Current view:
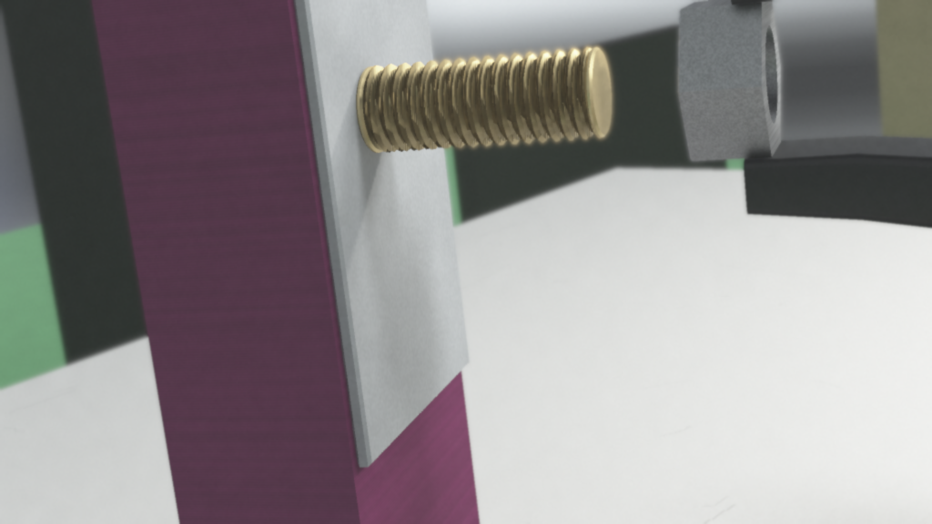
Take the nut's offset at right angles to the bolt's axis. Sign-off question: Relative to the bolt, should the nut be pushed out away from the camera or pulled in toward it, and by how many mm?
In toward the camera, 8.6 mm
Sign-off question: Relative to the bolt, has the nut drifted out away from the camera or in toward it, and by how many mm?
Out away from the camera, 8.6 mm
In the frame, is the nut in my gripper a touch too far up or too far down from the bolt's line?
up
